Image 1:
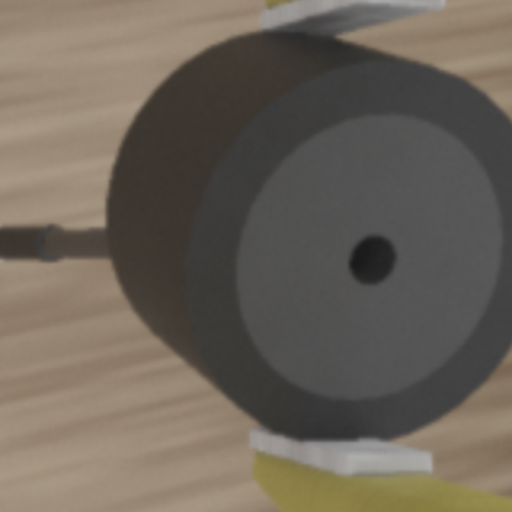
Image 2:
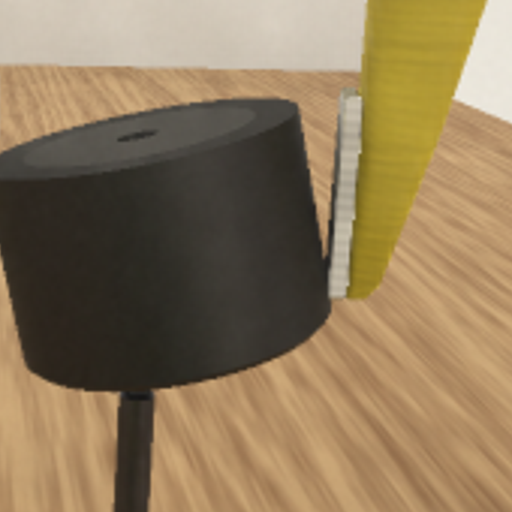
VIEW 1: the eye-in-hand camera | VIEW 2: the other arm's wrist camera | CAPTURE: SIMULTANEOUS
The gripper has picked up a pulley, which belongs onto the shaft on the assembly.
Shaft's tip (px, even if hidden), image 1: (242, 244)
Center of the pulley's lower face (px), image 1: (269, 203)
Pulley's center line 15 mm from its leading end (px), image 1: (342, 243)
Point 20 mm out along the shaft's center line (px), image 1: (338, 244)
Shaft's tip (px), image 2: (137, 389)
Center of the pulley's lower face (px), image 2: (176, 334)
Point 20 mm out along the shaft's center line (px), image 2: (146, 196)
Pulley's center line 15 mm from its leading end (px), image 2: (148, 190)
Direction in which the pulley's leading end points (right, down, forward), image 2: [0.21, 0.95, 0.21]
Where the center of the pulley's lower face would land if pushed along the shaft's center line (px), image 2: (173, 391)
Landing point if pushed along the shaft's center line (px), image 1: (242, 204)

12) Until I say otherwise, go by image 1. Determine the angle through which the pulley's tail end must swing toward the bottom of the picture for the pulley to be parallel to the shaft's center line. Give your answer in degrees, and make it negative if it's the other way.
-13.6

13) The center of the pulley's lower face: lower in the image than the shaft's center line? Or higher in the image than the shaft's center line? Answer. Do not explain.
Higher

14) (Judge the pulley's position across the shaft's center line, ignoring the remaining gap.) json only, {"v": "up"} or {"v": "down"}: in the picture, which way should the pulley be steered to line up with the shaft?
{"v": "down"}
